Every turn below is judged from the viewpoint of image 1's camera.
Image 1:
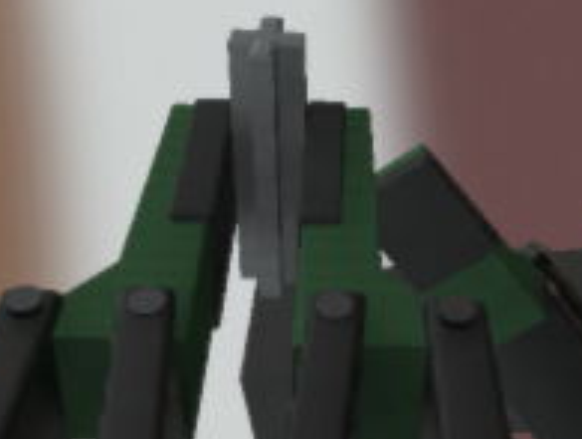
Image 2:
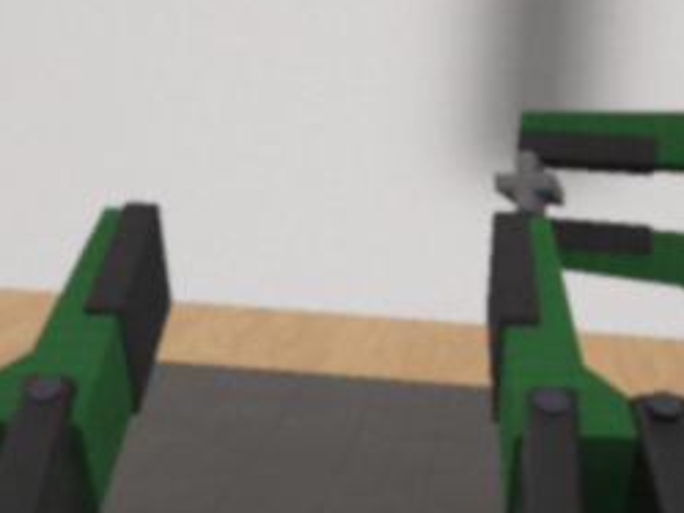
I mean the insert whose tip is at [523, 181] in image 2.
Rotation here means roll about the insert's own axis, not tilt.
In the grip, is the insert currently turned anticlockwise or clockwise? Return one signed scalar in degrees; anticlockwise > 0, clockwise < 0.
-3
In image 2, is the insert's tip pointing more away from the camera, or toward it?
toward
